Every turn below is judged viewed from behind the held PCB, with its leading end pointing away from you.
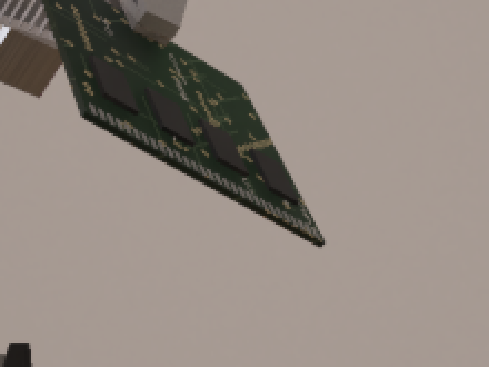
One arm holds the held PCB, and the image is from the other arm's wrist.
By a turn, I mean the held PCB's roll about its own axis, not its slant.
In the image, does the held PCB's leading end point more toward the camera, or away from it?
toward
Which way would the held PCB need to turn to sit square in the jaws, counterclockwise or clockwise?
clockwise
